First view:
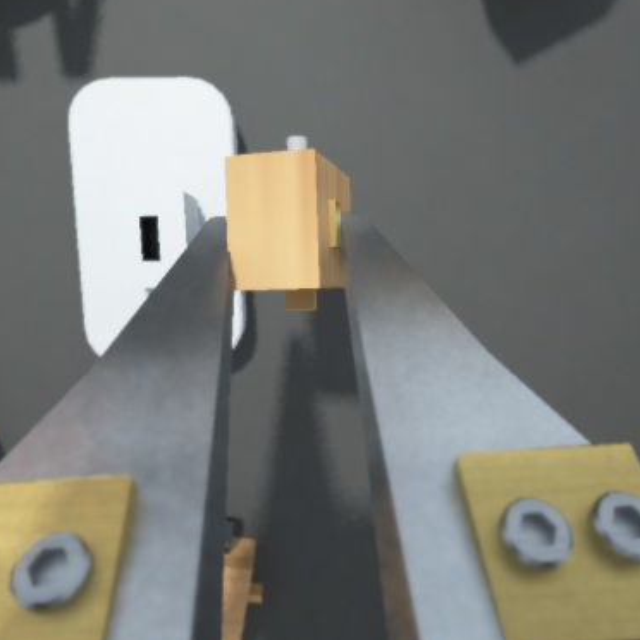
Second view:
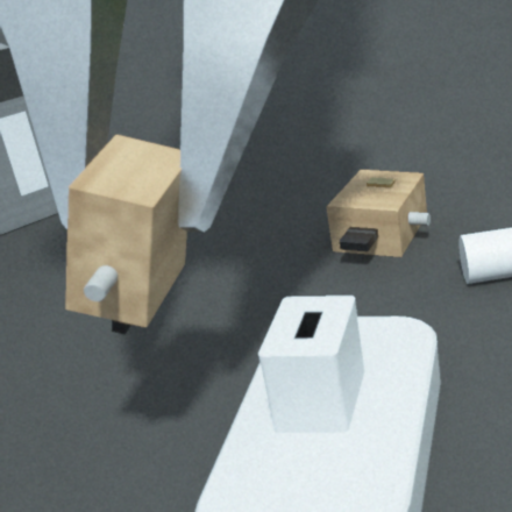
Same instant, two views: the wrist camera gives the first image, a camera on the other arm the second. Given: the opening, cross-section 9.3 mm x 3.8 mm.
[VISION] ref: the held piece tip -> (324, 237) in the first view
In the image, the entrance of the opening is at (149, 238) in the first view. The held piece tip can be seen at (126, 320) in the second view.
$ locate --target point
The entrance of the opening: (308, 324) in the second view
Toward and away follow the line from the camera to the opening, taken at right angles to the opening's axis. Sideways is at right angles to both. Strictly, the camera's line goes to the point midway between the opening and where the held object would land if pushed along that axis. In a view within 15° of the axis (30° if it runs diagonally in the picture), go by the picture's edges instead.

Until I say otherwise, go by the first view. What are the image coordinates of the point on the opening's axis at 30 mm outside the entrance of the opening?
(99, 234)
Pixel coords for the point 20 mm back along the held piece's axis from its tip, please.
(297, 229)
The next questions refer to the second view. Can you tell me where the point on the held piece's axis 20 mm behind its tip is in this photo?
(130, 235)
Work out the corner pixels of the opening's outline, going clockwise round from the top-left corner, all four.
(304, 311), (323, 311), (313, 338), (293, 339)
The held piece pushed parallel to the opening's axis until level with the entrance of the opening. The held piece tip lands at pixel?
(127, 324)
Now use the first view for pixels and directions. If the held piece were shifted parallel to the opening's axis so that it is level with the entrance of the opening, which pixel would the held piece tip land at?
(323, 237)
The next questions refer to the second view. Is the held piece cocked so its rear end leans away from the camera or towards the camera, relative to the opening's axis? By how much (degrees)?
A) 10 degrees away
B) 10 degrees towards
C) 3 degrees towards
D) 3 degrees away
B
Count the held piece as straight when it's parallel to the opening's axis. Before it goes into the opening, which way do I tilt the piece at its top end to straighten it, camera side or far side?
Far side
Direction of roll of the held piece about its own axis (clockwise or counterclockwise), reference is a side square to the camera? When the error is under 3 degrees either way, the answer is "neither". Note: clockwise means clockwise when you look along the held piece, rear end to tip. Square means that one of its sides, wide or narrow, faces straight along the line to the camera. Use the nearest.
Clockwise
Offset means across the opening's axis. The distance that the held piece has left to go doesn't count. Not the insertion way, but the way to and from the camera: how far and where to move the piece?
15.1 mm closer to the camera
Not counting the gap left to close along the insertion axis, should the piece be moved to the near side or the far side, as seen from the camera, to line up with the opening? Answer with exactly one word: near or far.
near
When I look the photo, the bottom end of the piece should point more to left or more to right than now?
right
